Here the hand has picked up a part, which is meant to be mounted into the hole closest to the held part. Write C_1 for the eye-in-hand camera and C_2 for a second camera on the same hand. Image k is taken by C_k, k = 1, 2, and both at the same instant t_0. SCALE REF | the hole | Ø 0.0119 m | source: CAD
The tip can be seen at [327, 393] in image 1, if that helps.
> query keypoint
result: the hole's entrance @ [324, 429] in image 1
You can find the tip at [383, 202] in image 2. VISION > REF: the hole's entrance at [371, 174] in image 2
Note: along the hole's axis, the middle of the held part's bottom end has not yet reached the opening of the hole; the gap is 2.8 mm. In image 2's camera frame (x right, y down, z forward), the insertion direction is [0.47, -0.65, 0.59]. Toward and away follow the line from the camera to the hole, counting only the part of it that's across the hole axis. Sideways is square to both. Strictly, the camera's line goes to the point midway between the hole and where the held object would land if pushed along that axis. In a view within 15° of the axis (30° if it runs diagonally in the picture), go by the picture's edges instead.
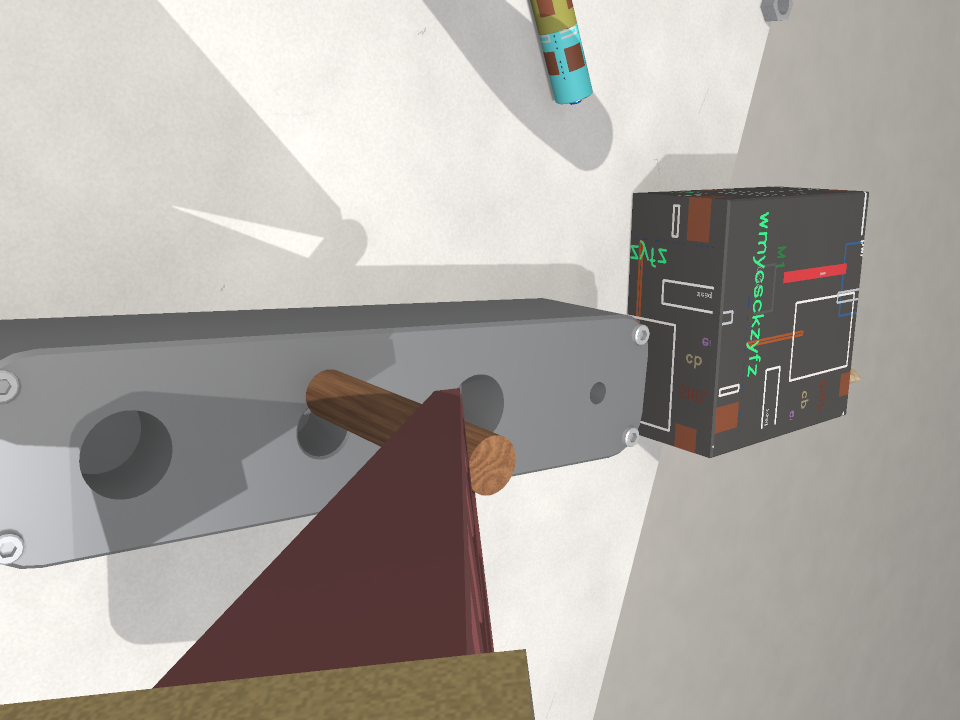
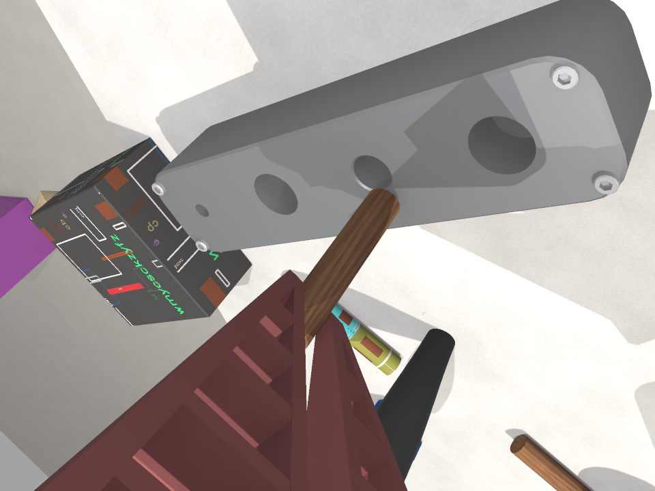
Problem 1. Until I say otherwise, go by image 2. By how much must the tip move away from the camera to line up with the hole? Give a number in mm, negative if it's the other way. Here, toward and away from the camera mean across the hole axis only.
-3.6

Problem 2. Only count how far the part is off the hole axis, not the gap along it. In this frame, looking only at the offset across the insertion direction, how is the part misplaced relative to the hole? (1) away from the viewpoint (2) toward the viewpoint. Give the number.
1

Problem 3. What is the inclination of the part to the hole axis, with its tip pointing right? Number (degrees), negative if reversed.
0.4

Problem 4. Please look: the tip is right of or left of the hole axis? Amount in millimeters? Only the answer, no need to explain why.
Right, 7.6 mm

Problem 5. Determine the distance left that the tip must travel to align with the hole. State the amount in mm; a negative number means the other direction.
7.6

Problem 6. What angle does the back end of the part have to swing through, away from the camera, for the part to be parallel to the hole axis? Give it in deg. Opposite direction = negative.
0.1
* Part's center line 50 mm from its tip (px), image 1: [482, 461]
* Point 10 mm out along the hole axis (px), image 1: [349, 441]
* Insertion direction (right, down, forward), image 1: [-0.62, -0.19, 0.76]
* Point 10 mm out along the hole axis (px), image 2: [355, 195]
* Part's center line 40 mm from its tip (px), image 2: [315, 299]
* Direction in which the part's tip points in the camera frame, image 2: [0.48, -0.65, 0.59]
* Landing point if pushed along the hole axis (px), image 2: [387, 196]
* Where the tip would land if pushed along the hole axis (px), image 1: [321, 390]

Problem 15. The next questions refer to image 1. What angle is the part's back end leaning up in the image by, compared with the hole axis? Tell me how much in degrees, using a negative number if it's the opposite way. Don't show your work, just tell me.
-0.3

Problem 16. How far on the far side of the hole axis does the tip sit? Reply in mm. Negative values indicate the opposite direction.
-4.8

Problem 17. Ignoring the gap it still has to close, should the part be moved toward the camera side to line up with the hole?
No

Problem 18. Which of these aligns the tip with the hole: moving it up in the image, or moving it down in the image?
Down

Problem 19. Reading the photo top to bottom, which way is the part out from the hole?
Toward the top
